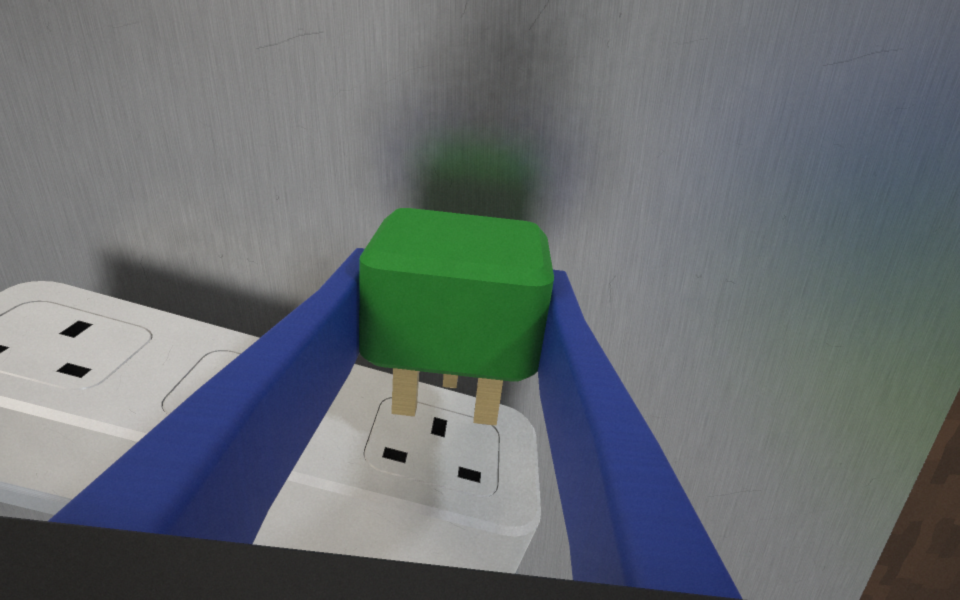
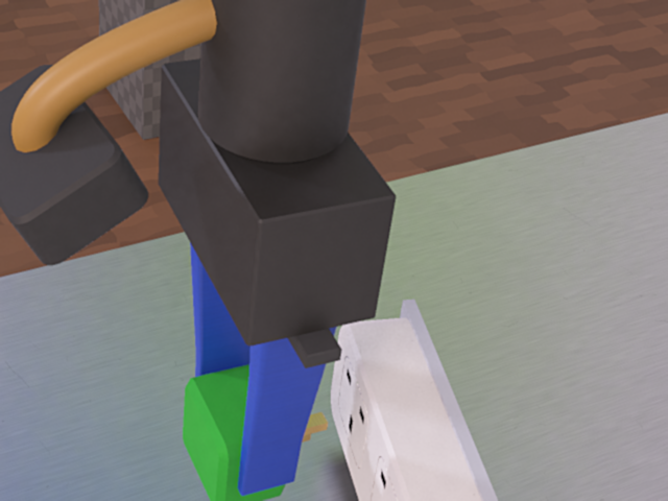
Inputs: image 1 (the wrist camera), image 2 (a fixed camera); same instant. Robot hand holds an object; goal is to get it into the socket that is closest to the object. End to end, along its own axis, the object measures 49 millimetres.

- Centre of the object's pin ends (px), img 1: (448, 395)
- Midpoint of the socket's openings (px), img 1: (436, 442)
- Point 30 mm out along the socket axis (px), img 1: (463, 361)
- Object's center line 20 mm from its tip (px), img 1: (453, 335)
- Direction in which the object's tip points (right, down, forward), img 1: [-0.10, 0.89, 0.44]
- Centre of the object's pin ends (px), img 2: (311, 417)
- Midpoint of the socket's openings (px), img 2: (352, 411)
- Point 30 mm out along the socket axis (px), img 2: (282, 418)
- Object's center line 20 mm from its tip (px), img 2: (266, 429)
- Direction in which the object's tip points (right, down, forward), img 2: [0.91, -0.18, 0.38]
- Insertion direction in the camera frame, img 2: [0.97, -0.07, 0.24]
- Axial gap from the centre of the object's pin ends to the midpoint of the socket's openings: 17.8 mm
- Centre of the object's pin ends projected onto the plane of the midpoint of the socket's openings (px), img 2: (353, 413)
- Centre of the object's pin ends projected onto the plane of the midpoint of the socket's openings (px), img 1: (432, 442)
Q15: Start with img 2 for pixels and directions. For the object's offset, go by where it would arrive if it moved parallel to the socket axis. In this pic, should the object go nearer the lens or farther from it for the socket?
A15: Farther
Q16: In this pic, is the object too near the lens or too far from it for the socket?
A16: Too near
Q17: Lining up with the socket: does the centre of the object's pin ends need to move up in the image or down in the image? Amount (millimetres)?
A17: 0.7 mm up
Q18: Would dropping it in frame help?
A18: No
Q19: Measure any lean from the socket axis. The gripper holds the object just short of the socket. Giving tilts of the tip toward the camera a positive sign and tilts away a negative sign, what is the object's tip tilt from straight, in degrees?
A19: -8°
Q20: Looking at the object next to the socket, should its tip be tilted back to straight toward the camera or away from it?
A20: Its tip should be tilted back toward the camera.
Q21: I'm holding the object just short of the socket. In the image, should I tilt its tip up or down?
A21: Down
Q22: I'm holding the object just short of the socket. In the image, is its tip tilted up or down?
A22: Up
